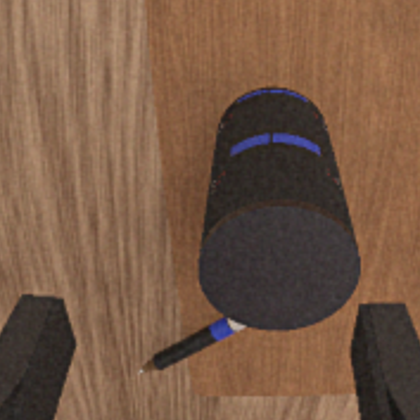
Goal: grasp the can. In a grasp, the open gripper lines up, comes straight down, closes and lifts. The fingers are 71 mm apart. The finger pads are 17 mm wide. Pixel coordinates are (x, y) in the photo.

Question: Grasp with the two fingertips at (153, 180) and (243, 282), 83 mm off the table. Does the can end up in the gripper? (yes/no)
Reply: no
